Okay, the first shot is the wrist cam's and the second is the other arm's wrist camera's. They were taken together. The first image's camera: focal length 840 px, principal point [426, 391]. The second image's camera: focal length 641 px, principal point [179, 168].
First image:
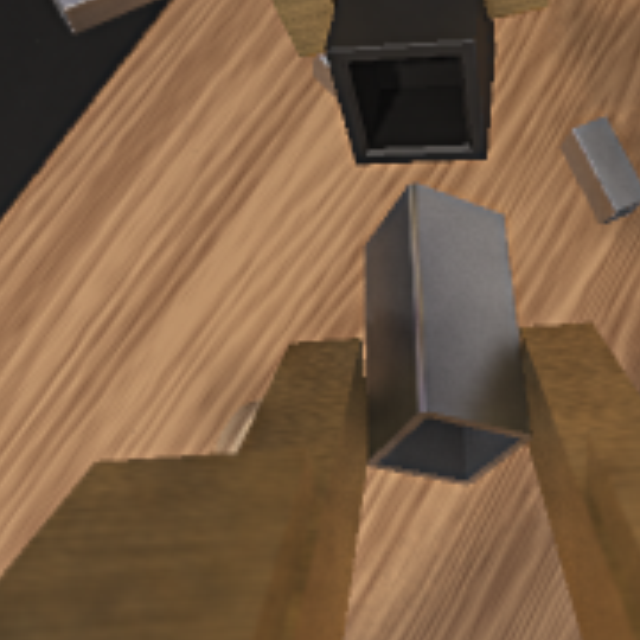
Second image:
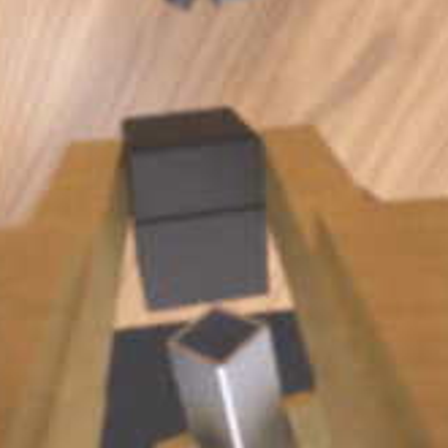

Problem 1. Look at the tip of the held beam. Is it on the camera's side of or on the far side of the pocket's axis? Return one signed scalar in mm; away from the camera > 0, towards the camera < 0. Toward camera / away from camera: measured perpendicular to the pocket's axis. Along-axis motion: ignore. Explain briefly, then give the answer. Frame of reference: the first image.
The first image: tip at [433, 233], pocket at [410, 108]
The second image: tip at [217, 334], pocket at [197, 275]
Let g be the gap along the axis, d the offset away from the first image's camera, and s the offset to the right in the first image
s ≈ 7.5 mm
In the first image it looks 20.9 mm out along the axis: 0.64 g + 0.77 d - 0.03 s = 20.9
In the second image it looks 15.6 mm out along the axis: 0.88 g - 0.44 d - 0.18 s = 15.6
Solving: g = 23.3 mm, d = 8.1 mm
=> 8.1

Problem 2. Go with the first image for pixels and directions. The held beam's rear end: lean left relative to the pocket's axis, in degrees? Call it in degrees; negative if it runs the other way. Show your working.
Tip at [433, 233]
30 mm back along its center line: [442, 369]
If it were straight, that would be at [417, 366]
The difference has a component of 25.2 px right
At about 5.98 px/mm, that's 25.2 / 5.98 = 4.2 mm
Its rear end leans asin(4.2 / 30) = 8° that way, so its tip points left
=> -8

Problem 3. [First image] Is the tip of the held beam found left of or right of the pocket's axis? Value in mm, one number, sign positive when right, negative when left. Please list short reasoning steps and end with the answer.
Tip at [433, 233], pocket at [410, 108]
Gap along the axis ≈ 23.3 mm
Pushed straight in, it lands at [443, 147]
Its miss has a component of 38.3 px right
Scale that way ≈ 5.1 px/mm
Offset = 38.3 / 5.1 = 7.5 mm
=> 7.5

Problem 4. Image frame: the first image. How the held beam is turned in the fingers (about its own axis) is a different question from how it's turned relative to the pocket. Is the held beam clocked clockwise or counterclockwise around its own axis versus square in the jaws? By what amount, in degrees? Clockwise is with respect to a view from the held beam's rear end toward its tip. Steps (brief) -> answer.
Across its tip, its midline runs from [385, 217] to [479, 248]
Square in the fingers, that would run from [379, 237] to [487, 229]
So it's rolled about 32° clockwise
=> 32° clockwise

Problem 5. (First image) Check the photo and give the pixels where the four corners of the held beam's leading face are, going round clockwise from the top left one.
[410, 180], [507, 215], [452, 278], [361, 250]

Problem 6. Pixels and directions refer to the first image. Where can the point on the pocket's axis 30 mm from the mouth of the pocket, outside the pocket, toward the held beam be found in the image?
[392, 223]

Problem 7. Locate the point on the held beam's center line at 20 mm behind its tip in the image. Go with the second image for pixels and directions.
[230, 392]

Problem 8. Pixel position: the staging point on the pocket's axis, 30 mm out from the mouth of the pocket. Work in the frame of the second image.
[206, 381]

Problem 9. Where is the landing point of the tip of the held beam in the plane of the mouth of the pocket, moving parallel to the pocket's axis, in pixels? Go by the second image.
[211, 254]

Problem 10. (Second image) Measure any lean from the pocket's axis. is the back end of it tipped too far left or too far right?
right

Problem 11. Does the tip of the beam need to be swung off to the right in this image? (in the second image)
Yes.
